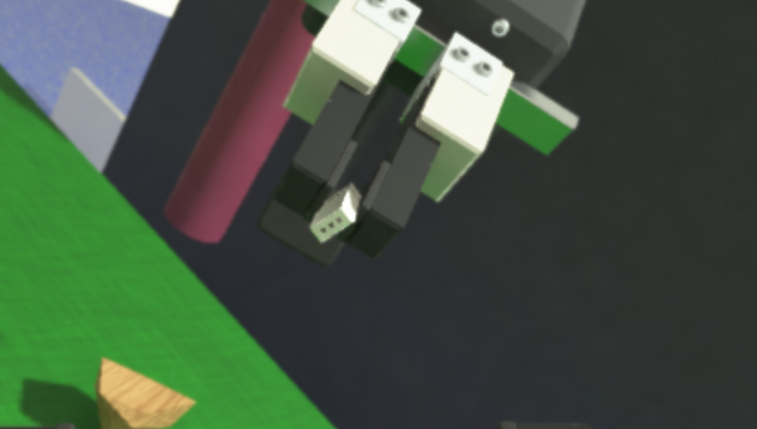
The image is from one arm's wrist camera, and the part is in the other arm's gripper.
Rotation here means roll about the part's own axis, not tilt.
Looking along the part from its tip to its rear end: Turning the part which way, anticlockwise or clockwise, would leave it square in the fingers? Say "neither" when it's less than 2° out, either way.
anticlockwise

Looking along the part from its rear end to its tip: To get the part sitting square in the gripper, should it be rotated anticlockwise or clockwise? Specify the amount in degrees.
clockwise, 23.2°

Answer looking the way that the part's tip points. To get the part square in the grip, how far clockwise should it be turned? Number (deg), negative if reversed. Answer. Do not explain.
23.2
